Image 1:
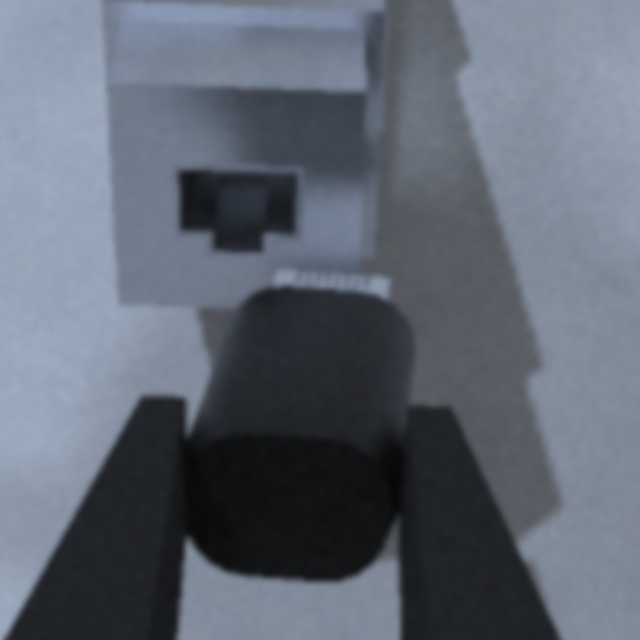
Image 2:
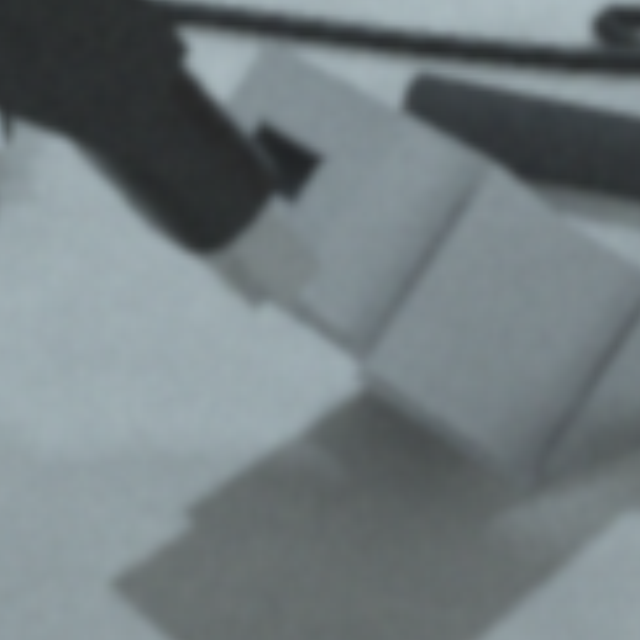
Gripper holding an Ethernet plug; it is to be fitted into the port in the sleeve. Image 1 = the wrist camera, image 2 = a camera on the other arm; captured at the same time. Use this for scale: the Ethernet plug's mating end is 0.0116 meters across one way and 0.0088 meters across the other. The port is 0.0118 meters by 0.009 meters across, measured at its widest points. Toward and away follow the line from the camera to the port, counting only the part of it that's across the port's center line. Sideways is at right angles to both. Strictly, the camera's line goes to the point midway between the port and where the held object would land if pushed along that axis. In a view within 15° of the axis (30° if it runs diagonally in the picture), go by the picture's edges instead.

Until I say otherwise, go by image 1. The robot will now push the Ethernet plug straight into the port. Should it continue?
Not yet. Swing the Ethernet plug's tail end 5° right and 10° away from the camera, pivoting on its tip. Shift the Ethernet plug 10.2 mm left and 10.3 mm toward the camera. Then guide it straight in.
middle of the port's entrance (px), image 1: (237, 202)
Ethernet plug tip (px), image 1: (332, 303)
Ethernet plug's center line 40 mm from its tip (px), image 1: (297, 462)
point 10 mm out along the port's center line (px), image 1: (233, 249)
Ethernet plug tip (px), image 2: (275, 268)
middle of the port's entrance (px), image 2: (277, 162)
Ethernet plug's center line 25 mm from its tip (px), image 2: (163, 144)
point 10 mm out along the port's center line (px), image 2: (230, 127)
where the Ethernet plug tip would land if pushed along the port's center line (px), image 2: (280, 271)
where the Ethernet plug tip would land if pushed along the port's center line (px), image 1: (332, 298)

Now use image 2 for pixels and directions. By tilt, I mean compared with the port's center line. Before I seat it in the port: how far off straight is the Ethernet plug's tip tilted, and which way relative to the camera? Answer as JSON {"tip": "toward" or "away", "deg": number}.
{"tip": "toward", "deg": 5}

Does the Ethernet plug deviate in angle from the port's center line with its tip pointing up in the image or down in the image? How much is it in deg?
down, 9°

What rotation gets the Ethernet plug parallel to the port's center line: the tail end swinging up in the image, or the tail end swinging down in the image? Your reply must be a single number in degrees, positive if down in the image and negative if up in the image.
9

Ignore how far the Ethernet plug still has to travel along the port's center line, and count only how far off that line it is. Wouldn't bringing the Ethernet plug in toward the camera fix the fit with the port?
No
